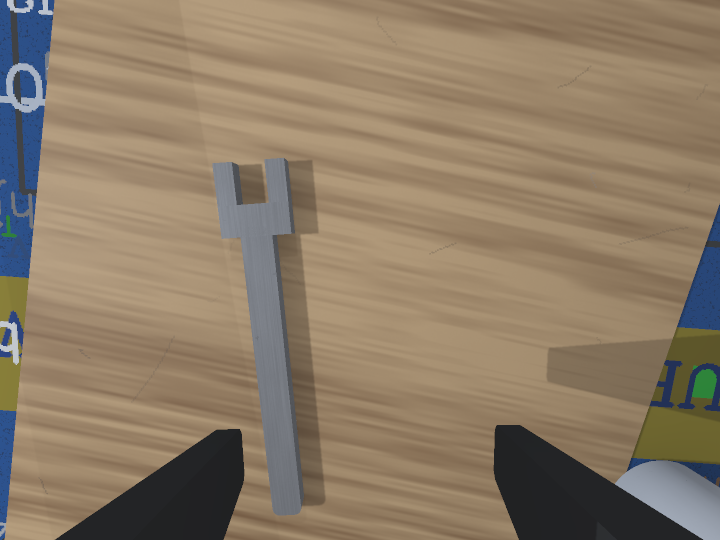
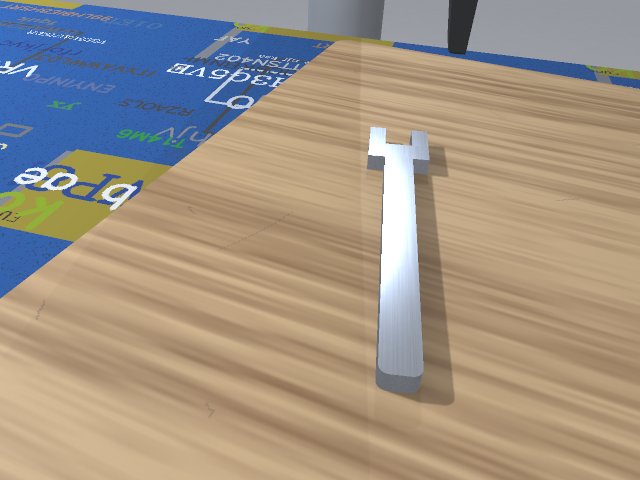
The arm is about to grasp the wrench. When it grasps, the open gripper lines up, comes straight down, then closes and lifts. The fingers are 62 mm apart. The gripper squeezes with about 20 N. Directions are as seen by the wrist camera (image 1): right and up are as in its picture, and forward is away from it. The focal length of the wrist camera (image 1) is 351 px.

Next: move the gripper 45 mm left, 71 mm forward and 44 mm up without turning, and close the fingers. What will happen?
It's held firmly, and lifts cleanly.

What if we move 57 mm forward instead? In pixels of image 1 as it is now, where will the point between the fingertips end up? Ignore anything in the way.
[364, 379]

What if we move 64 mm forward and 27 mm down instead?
[364, 437]

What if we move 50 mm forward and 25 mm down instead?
[365, 449]

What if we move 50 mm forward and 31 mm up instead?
[365, 305]

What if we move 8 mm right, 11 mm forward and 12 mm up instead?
[397, 389]

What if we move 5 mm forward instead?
[367, 442]
